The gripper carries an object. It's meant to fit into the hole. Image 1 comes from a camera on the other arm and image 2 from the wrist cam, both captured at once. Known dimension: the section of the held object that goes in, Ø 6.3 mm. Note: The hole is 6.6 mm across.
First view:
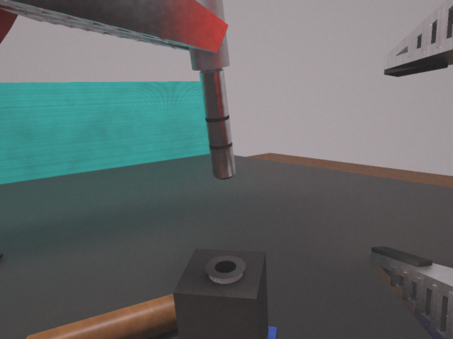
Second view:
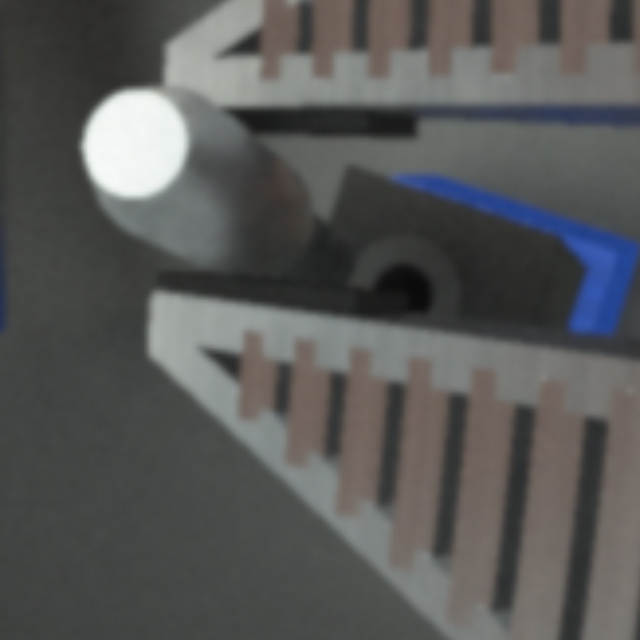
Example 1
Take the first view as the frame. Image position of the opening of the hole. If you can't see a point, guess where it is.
(225, 266)
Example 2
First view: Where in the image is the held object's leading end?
(224, 176)
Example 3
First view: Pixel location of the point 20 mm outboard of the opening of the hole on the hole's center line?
(220, 207)
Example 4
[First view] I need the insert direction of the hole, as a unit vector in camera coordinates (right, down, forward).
[0.07, 0.94, 0.34]
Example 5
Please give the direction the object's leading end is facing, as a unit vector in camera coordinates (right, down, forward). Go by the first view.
[0.11, 0.93, 0.35]
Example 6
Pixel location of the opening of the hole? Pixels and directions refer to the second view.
(402, 295)
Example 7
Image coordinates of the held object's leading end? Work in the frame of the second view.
(322, 263)
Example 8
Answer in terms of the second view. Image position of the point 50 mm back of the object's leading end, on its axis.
(185, 175)
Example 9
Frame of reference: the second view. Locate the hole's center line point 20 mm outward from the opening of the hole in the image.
(362, 276)
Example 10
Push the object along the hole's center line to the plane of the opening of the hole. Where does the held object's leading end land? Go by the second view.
(386, 293)
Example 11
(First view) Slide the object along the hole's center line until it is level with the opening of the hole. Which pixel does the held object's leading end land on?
(231, 266)
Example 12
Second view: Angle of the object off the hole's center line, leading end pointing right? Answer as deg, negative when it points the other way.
-3
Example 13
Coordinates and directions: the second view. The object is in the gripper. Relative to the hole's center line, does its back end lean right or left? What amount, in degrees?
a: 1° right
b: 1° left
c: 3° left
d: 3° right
d
